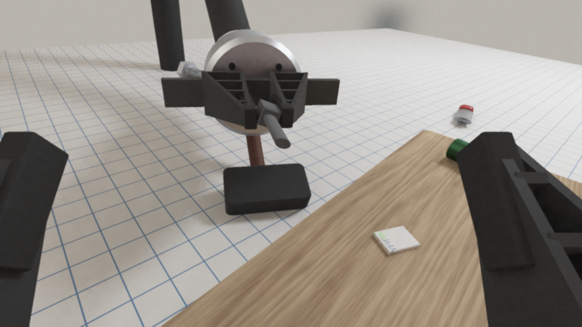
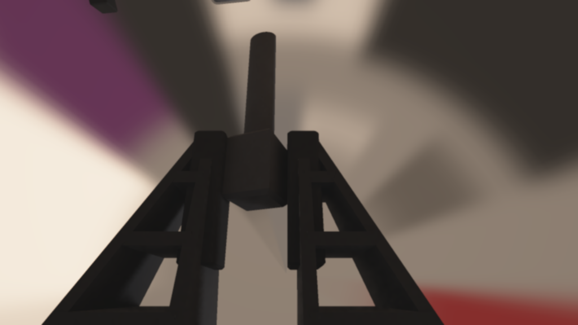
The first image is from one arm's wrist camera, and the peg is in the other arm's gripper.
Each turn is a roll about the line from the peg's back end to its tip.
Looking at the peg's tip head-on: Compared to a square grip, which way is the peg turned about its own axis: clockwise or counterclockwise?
clockwise
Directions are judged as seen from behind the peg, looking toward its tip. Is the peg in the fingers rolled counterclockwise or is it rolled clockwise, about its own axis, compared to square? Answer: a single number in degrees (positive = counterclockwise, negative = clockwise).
21
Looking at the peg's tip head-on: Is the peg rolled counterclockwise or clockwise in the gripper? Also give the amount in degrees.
clockwise, 21°
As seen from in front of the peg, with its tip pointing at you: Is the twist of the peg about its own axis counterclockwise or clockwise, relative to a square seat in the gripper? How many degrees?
clockwise, 21°
